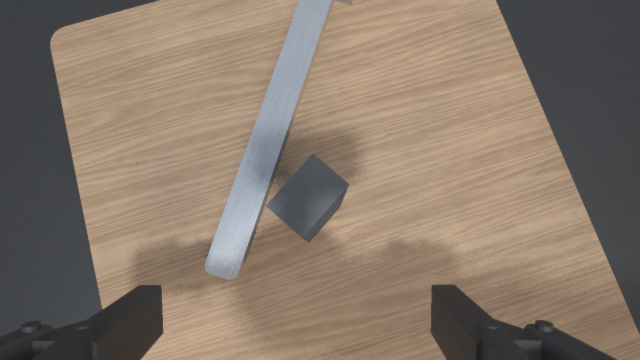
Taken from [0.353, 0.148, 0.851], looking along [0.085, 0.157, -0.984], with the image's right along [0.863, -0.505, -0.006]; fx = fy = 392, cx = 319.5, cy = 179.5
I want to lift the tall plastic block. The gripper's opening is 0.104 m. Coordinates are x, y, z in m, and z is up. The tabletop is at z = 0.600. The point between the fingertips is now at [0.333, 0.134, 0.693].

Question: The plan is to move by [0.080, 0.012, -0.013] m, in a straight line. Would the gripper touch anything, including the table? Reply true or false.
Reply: true

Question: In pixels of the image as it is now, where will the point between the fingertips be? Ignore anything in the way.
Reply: [441, 185]
